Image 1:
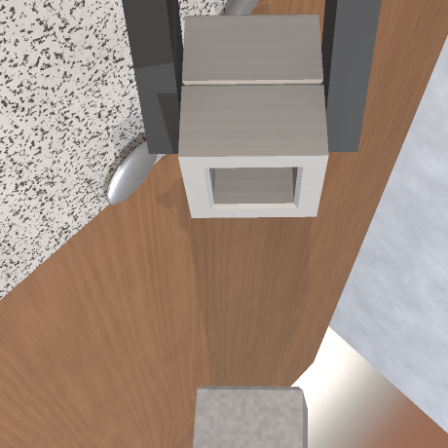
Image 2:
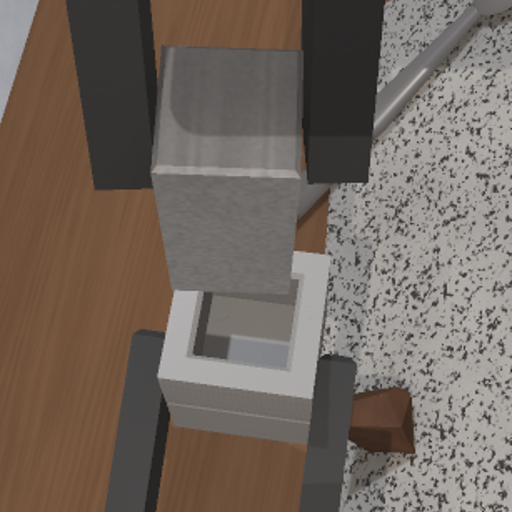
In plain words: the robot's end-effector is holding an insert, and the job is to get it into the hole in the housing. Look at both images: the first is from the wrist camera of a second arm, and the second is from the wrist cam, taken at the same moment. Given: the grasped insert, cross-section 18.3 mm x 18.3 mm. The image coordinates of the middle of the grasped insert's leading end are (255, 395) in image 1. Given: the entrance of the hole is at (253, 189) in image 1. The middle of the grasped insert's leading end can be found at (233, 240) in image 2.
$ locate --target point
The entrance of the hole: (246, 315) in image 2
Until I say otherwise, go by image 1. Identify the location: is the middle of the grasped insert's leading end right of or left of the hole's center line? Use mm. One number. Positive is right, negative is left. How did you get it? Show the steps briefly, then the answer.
Leading end at (255, 395), hole at (253, 189)
Gap along the axis ≈ 44.2 mm
Pushed straight in, it lands at (253, 182)
Its miss has a component of 0.2 px left
Scale that way ≈ 4.59 px/mm
Offset = 0.2 / 4.59 = 0.0 mm
Answer: 0.0
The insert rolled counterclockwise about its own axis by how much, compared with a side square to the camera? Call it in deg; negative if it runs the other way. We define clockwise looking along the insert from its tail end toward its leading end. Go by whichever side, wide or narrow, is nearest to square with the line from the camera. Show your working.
Across its leading end, its midline runs from (210, 395) to (301, 395)
Square to the camera, that would run from (210, 394) to (301, 397)
So it's rolled about 7° counterclockwise
Answer: 7
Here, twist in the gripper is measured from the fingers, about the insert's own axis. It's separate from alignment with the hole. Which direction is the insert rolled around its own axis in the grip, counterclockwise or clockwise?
clockwise
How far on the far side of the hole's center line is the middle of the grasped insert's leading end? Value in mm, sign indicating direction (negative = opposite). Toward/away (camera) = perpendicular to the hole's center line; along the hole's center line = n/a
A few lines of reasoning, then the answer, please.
Image 1: leading end at (255, 395), hole at (253, 189)
Image 2: leading end at (233, 240), hole at (246, 315)
Let g be the gap along the axis, d the offset away from image 1's camera, and s the offset to the right in image 1
s ≈ 0.0 mm
In image 1 it looks 38.0 mm out along the axis: 0.9 g + 0.44 d = 38.0
In image 2 it looks 12.2 mm out along the axis: 0.35 g + 0.91 d + 0.23 s = 12.2
Solving: g = 43.9 mm, d = -3.5 mm
Answer: -3.5
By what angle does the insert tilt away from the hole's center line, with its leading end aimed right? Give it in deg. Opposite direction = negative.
2
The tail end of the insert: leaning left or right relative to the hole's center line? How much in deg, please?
left, 2°
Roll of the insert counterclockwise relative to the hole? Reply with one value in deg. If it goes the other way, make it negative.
7
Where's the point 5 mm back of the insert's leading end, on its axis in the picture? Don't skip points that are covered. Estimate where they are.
(254, 424)
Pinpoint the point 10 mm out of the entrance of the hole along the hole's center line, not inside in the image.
(254, 231)
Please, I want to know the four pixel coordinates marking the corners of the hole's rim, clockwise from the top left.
(208, 170), (298, 169), (293, 207), (214, 207)
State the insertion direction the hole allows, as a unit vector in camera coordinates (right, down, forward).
[-0.01, -0.89, 0.45]
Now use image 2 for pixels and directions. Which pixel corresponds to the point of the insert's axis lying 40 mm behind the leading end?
(229, 122)
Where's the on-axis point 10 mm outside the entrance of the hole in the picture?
(244, 296)
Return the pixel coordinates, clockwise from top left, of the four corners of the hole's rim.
(207, 266), (299, 277), (286, 366), (191, 353)
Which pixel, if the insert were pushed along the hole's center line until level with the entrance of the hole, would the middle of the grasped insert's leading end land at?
(243, 331)
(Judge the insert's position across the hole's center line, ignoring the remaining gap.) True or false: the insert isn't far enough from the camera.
True
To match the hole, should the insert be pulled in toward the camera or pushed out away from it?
Pushed out
